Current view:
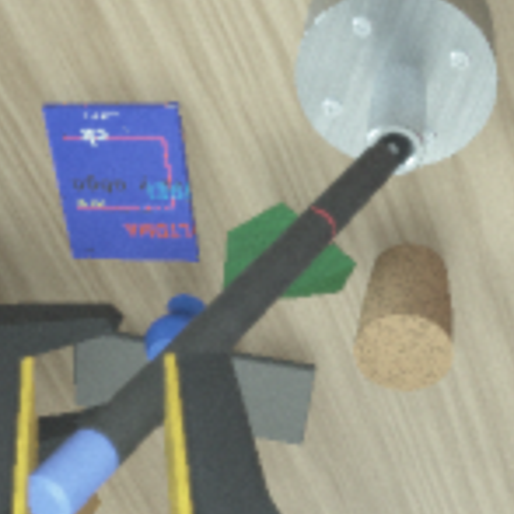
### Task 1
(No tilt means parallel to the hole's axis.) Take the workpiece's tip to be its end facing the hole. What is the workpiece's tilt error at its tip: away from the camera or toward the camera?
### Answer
The tip is off by 9° away from the camera.
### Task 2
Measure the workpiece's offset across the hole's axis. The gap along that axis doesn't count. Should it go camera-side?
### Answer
No.
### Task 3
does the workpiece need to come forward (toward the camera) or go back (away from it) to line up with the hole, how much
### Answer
back, 3 mm
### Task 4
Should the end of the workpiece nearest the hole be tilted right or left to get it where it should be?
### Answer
left
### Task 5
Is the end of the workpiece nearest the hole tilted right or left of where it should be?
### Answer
right
